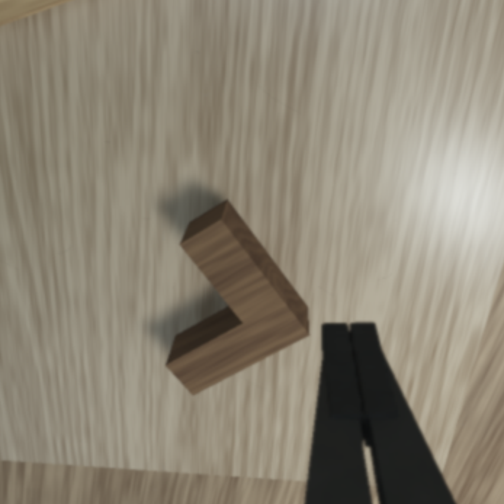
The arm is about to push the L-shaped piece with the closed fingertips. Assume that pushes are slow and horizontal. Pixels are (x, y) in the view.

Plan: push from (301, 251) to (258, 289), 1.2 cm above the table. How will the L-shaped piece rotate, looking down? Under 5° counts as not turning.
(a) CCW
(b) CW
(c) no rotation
c
